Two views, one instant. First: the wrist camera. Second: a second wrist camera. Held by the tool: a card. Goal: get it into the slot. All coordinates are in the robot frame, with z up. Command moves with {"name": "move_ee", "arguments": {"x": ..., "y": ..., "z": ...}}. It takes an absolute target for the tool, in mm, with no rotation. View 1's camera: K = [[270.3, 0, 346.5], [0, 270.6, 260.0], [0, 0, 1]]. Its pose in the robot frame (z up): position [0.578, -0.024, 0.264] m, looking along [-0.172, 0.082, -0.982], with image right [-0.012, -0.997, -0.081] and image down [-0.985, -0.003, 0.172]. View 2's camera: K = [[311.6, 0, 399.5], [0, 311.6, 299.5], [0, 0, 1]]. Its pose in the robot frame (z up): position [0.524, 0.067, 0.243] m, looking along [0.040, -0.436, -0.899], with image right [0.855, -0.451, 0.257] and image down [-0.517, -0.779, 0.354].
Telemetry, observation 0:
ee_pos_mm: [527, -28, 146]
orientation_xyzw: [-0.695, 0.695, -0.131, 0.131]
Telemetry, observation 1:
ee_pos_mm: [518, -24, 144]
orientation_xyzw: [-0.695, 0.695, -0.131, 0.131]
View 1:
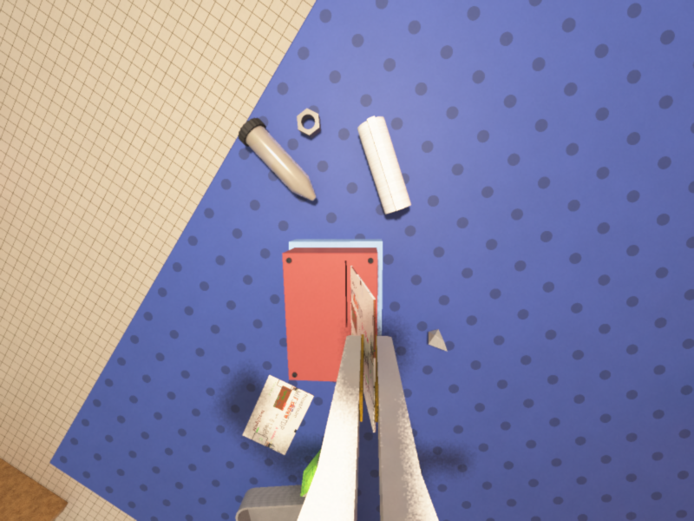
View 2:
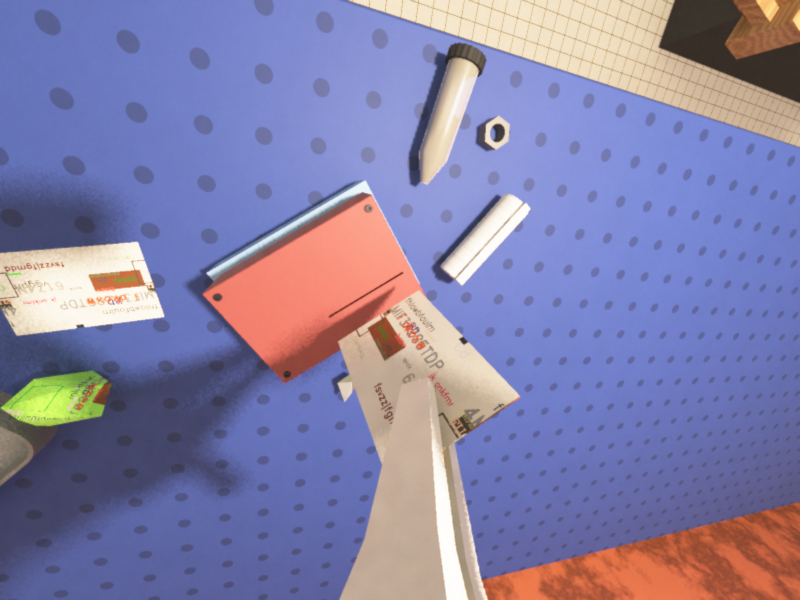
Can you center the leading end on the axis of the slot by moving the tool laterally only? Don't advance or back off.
{"name": "move_ee", "arguments": {"x": 517, "y": -18, "z": 144}}

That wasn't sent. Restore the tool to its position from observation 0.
{"name": "move_ee", "arguments": {"x": 527, "y": -28, "z": 146}}

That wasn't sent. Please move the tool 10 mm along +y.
{"name": "move_ee", "arguments": {"x": 518, "y": -14, "z": 144}}
